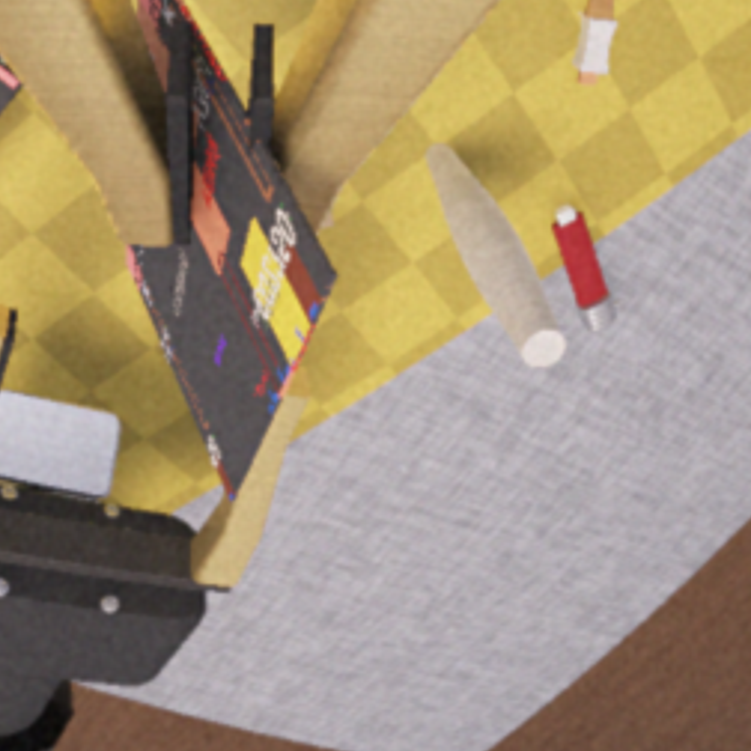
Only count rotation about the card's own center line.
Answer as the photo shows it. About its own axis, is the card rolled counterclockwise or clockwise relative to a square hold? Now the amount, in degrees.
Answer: Counterclockwise, 25.1°
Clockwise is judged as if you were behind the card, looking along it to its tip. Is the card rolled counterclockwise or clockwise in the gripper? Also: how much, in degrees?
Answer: Counterclockwise, 25.1°
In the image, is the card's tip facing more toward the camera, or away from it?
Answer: Away
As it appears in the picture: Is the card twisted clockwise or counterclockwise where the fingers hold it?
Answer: Counterclockwise
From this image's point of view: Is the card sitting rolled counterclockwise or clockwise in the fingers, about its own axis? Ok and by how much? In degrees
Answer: Counterclockwise, 25.1°
